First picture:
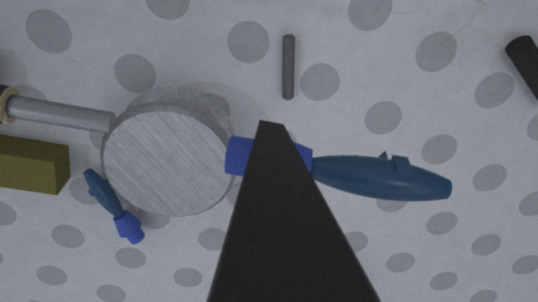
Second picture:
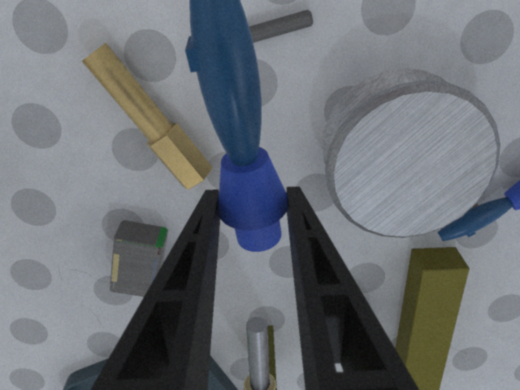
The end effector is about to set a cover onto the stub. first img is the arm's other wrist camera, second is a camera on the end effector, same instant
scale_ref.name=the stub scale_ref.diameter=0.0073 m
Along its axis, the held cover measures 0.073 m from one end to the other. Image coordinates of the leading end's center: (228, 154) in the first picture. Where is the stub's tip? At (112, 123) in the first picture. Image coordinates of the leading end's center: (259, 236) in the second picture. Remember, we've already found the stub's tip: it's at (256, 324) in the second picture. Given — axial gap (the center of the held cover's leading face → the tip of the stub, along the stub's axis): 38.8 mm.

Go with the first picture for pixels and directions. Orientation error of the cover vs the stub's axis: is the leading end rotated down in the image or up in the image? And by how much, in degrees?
Down, 1°

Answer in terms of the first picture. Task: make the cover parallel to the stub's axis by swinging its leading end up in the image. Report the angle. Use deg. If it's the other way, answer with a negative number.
1

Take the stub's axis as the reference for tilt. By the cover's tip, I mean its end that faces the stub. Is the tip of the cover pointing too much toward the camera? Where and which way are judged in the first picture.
No

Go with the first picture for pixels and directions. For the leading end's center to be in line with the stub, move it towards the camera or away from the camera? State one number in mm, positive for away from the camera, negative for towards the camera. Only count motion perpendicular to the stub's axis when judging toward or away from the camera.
1.8

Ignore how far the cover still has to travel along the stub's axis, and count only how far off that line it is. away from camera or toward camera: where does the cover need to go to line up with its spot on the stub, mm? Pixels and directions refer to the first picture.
away from camera, 1.8 mm

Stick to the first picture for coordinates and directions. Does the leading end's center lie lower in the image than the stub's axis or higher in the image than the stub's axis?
Lower
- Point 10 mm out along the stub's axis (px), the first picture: (143, 128)
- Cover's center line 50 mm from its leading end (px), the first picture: (377, 178)
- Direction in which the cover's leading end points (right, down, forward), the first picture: [-0.99, -0.16, 0.04]
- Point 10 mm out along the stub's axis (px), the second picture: (255, 302)
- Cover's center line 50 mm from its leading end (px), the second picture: (228, 75)
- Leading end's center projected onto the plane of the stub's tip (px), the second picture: (263, 331)
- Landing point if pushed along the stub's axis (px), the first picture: (108, 134)
